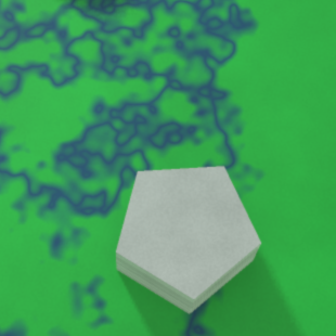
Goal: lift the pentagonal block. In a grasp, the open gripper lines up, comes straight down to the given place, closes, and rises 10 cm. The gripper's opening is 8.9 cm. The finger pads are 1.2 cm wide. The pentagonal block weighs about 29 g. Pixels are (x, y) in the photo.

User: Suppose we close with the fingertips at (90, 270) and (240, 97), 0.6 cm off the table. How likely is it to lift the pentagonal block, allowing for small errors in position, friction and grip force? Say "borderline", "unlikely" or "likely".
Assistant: borderline
